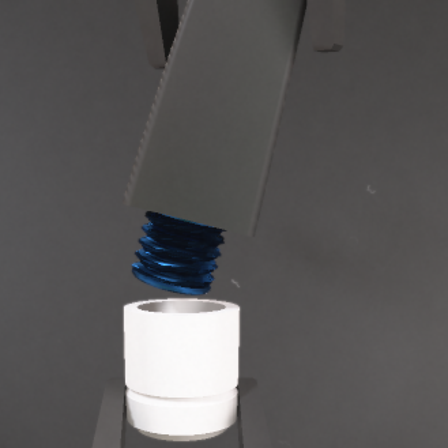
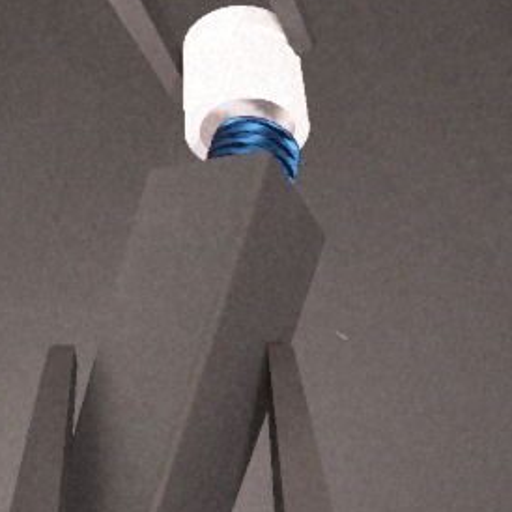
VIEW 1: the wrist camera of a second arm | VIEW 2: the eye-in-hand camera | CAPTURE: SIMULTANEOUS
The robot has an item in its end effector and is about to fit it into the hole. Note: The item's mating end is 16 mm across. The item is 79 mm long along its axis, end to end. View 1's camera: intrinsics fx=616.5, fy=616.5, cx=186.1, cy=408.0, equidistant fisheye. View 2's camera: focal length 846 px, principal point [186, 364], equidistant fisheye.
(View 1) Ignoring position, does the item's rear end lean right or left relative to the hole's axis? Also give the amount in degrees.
Right, 14 deg
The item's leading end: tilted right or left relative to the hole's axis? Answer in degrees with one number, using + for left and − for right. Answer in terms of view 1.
14
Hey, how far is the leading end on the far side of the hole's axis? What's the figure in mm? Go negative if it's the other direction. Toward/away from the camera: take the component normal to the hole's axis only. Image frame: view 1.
-1
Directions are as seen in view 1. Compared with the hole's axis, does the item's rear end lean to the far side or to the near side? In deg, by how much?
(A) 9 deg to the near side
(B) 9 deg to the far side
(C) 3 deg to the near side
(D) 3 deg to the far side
A
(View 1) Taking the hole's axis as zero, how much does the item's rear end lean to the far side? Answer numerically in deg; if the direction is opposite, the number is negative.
-9
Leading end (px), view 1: [170, 281]
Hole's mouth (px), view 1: [181, 306]
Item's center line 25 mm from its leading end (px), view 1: [204, 153]
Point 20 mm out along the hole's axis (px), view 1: [181, 202]
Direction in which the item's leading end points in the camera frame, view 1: [-0.25, 0.87, 0.43]
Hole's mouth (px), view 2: [247, 131]
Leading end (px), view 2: [257, 145]
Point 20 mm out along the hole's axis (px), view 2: [254, 220]
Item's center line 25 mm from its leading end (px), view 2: [221, 259]
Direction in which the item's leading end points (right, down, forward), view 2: [0.27, -0.86, 0.43]
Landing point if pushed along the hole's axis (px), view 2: [255, 124]
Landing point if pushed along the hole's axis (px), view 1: [170, 307]
